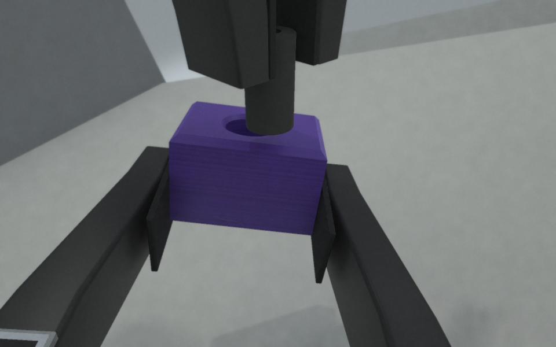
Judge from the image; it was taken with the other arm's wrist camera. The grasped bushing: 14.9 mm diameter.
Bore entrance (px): (249, 124)
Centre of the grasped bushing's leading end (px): (269, 124)
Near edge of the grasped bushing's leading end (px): (269, 135)
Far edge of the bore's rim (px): (251, 115)
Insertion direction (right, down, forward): [-0.12, 0.87, 0.49]
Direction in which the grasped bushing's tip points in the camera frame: [0.00, 0.85, 0.53]
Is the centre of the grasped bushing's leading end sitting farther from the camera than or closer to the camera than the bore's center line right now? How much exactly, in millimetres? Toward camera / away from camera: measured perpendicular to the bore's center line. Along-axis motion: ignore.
Closer, 15.2 mm
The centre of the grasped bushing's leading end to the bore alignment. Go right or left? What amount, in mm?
Left, 6.6 mm
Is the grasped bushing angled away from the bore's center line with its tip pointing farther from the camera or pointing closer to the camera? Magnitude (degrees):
Farther, 3°
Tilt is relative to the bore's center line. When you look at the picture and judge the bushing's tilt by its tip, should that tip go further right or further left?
The tip should go further left.
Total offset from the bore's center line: 16.5 mm
